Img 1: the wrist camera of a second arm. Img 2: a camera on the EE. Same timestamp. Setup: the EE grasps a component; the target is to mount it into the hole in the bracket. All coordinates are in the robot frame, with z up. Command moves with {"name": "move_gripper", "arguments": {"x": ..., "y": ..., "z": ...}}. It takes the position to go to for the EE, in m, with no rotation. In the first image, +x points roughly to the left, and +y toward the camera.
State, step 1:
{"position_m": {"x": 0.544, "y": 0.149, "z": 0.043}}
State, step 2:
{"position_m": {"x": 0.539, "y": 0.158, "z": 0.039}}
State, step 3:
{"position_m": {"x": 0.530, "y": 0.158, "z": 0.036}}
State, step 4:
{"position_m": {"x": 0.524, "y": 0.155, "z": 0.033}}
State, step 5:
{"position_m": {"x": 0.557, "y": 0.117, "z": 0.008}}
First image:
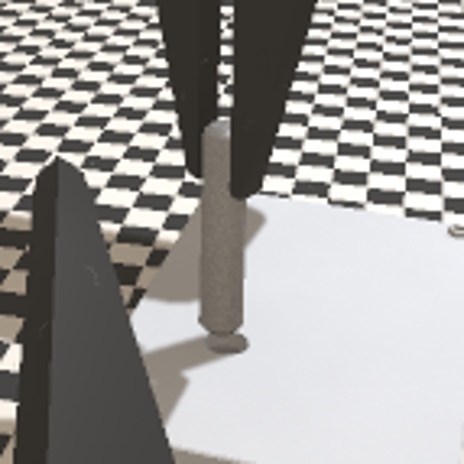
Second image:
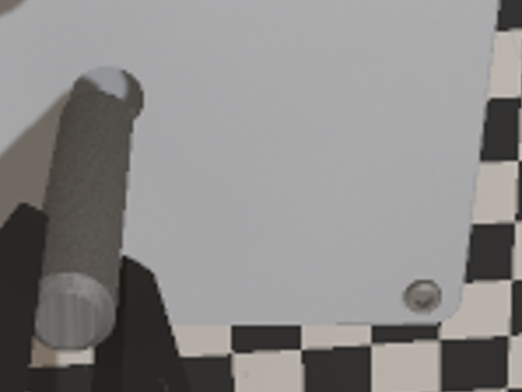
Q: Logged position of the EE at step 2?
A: {"x": 0.539, "y": 0.158, "z": 0.039}

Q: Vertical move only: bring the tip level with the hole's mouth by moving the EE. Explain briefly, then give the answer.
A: Now at {"x": 0.557, "y": 0.117, "z": 0.008}
Move by {"x": 0.000, "y": 0.000, "z": -0.003}
x: 0.557 + 0.000 = 0.557
y: 0.117 + 0.000 = 0.117
z: 0.008 - 0.003 = 0.005
Answer: {"name": "move_gripper", "arguments": {"x": 0.557, "y": 0.117, "z": 0.005}}
